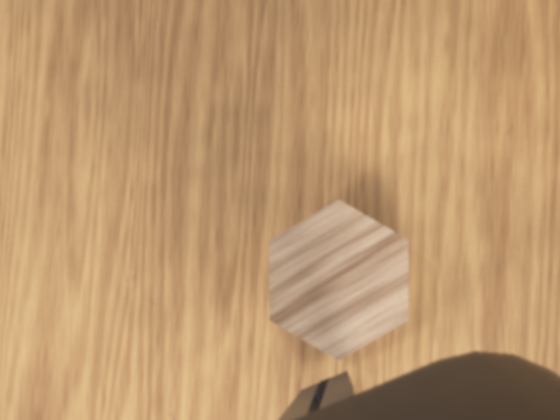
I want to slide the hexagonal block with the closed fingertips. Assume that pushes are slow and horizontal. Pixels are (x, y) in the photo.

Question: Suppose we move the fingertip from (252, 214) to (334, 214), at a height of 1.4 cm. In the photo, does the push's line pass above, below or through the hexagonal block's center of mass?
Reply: Above it

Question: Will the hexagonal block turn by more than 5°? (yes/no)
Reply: yes
